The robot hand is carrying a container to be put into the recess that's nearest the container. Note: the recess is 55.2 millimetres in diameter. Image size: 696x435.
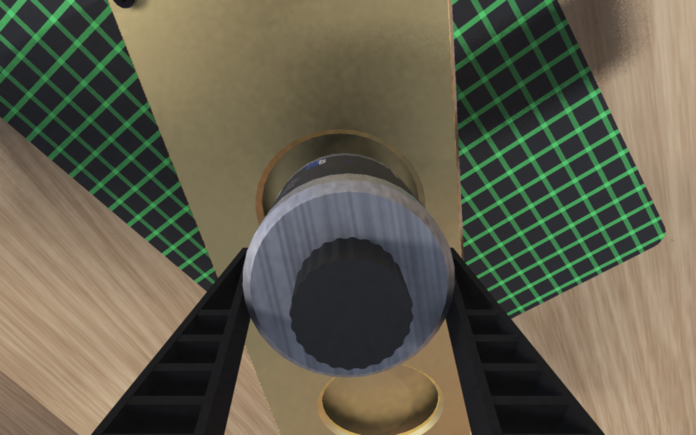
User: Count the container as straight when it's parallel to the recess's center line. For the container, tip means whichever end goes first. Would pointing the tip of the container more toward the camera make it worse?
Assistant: No
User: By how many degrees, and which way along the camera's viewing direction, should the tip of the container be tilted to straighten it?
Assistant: 15° toward the camera
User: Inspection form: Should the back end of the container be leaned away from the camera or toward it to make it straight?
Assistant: The back end should be leaned 15° away from the camera.
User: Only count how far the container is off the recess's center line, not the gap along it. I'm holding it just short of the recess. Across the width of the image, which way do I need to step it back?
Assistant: To the left.
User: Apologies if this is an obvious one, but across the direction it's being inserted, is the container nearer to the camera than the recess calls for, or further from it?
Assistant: nearer
